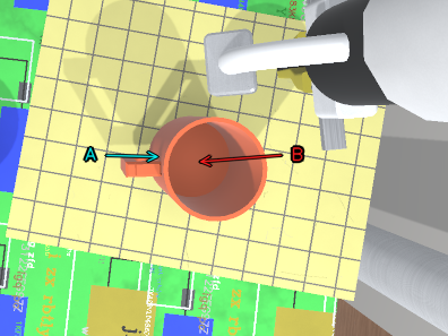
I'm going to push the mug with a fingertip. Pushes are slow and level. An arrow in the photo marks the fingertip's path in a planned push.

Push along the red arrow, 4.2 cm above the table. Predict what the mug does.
It slides along with almost no turn.

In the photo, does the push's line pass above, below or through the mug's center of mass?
Through it

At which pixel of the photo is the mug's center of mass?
(192, 162)

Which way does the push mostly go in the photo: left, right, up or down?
left

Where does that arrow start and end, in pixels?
From (281, 155) to (201, 161)
